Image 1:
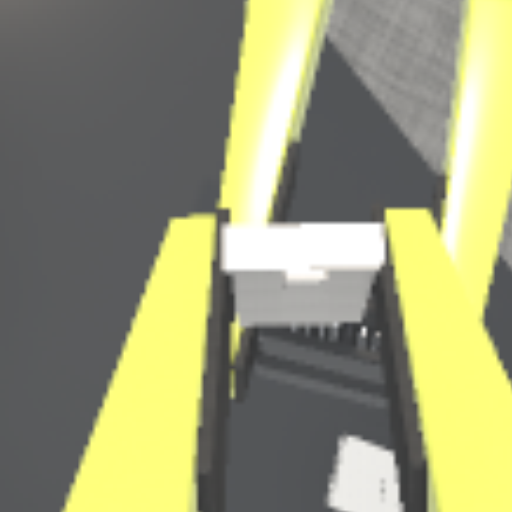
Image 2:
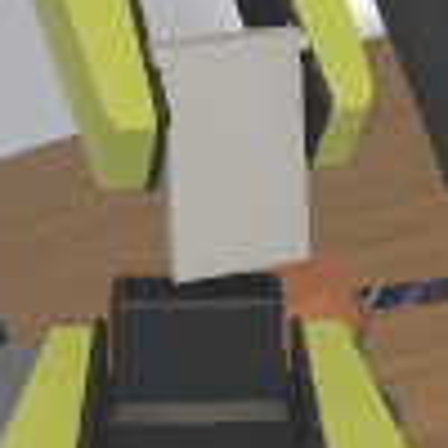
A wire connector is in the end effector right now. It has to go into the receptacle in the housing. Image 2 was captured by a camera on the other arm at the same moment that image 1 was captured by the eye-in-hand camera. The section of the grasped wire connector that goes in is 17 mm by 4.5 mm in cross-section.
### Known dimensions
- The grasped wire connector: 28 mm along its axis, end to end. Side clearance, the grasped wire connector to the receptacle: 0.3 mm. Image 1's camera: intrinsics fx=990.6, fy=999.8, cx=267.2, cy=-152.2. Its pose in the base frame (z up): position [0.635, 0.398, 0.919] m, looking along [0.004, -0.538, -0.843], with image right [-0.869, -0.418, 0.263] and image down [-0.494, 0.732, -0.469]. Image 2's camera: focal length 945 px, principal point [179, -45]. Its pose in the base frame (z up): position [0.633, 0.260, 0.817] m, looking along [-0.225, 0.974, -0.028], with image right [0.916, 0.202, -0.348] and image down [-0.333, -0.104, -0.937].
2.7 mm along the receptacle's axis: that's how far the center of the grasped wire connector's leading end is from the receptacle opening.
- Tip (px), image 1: [298, 307]
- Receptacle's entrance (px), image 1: [335, 320]
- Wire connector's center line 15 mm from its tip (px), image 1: [301, 277]
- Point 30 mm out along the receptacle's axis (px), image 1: [339, 260]
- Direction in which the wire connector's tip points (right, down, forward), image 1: [0.00, 0.61, 0.79]
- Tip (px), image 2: [239, 264]
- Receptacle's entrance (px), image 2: [196, 287]
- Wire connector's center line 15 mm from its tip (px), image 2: [232, 144]
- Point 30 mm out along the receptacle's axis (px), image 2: [190, 43]
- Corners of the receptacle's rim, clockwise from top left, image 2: [125, 280], [267, 276], [270, 295], [122, 298]
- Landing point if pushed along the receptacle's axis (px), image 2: [239, 286]
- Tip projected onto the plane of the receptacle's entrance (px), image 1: [298, 312]
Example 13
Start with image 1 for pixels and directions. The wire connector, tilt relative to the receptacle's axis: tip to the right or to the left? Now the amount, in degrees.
2.3° left
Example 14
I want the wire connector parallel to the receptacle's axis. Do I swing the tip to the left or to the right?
Right
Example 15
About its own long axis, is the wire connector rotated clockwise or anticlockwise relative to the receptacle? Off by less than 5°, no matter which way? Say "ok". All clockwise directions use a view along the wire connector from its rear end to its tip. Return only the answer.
Anticlockwise
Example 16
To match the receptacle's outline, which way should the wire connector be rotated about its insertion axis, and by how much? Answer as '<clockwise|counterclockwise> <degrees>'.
clockwise 14.9
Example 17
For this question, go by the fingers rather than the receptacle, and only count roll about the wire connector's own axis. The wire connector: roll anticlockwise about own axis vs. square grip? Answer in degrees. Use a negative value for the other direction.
0.0
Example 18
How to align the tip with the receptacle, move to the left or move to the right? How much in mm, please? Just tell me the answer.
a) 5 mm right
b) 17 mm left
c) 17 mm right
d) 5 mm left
a
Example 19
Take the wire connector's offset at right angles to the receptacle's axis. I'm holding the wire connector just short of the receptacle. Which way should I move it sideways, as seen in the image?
Right.
